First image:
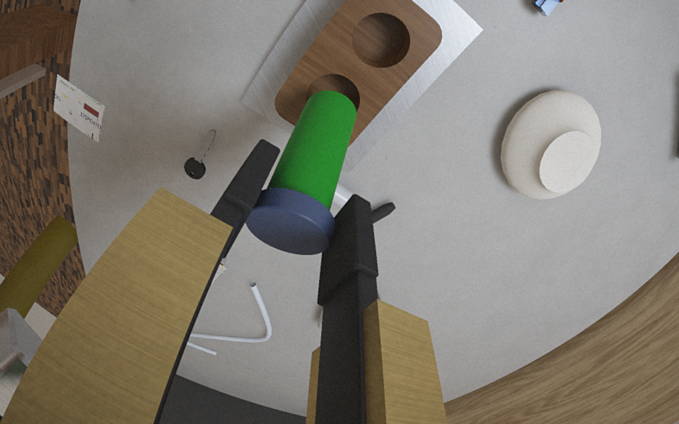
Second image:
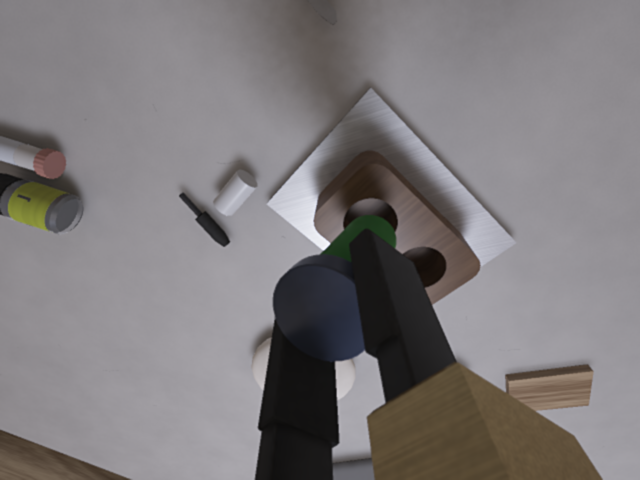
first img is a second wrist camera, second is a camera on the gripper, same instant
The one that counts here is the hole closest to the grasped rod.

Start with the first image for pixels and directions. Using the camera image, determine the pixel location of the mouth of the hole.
x=332, y=99
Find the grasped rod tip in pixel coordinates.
x=331, y=109
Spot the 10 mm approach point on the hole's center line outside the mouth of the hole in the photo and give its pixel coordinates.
x=330, y=105
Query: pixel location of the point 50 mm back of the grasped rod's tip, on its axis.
x=303, y=186
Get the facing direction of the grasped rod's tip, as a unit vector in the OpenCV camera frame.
[0.21, -0.81, 0.55]
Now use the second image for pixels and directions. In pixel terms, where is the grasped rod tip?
x=371, y=238
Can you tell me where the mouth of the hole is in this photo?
x=370, y=223
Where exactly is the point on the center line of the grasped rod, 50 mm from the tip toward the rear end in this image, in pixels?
x=342, y=282
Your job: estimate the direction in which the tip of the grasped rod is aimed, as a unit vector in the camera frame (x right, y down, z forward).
[0.36, -0.29, 0.89]
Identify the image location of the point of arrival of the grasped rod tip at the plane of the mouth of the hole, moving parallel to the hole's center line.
x=369, y=225
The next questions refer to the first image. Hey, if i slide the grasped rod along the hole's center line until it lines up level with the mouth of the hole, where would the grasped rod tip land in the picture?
x=334, y=100
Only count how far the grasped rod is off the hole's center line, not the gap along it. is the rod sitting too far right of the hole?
yes
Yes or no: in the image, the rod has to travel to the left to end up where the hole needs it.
Yes
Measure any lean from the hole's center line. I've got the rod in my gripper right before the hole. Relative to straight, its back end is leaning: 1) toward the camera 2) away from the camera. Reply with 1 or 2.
2
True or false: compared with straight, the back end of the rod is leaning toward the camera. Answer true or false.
false
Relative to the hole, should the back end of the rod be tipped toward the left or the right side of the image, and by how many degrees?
Toward the right side, 3 degrees
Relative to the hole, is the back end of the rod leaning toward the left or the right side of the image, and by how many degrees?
Toward the left side, 3 degrees
